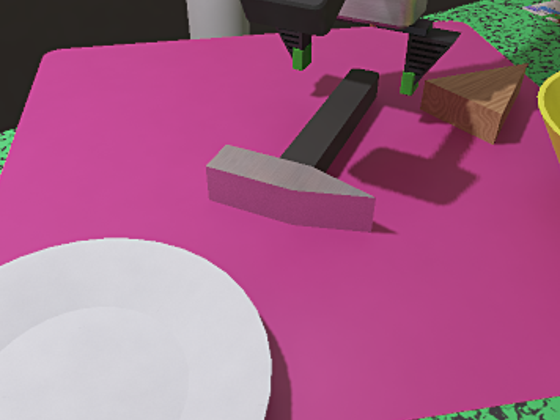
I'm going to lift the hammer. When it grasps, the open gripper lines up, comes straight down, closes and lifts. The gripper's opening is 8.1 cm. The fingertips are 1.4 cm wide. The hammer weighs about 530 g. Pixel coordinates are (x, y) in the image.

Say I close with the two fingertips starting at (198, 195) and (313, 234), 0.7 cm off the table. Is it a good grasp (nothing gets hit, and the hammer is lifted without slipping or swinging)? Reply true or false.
false
